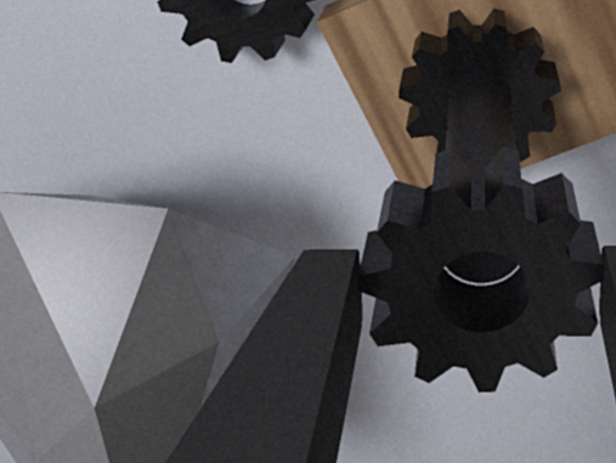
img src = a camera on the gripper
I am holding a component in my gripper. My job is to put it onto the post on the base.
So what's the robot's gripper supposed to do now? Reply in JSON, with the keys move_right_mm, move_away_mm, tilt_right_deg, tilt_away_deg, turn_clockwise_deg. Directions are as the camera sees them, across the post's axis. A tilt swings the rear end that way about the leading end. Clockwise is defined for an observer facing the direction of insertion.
{"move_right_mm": 0.0, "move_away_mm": 0.0, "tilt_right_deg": 0, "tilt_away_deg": 0, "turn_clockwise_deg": 0}

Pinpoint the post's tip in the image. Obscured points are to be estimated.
(481, 247)

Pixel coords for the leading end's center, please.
(481, 247)

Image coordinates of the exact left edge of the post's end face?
(438, 247)

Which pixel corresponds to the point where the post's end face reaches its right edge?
(524, 246)

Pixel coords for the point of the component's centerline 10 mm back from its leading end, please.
(482, 291)

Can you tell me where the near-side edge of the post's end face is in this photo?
(481, 209)

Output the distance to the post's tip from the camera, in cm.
12.7 cm

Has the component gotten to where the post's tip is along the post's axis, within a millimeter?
yes

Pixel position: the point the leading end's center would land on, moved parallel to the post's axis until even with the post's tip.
(481, 247)
